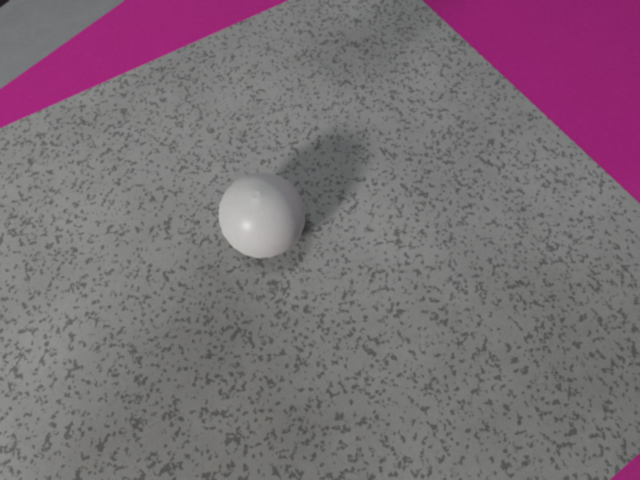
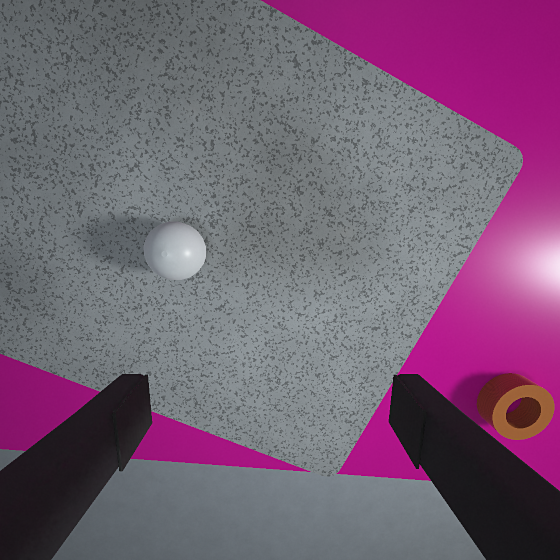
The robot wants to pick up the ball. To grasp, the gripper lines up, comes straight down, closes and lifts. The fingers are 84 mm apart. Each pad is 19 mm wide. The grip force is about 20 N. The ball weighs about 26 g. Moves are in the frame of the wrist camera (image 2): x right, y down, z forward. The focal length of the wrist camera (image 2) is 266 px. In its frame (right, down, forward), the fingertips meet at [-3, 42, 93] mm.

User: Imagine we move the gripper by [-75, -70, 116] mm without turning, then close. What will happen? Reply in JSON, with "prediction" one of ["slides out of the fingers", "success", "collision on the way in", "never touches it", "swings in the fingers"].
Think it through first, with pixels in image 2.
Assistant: Open fingertips: [127, 242] and [235, 243]
Their height above the table: 12 mm
Way in: clear.
The fingers overlap it by 31 mm from their tips.
Width at the pads: 42 mm
Once gripped, the pads press on it head-on.
Weight: about 26 g
Center of mass: [176, 251], 6 mm horizontally from the middle of where it's gripped
The pads can hold that.
Answer: {"prediction": "success"}
